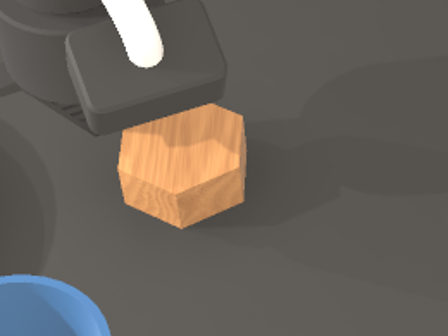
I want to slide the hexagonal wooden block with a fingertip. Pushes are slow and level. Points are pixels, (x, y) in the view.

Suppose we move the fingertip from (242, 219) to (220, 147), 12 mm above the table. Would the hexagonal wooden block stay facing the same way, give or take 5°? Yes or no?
No
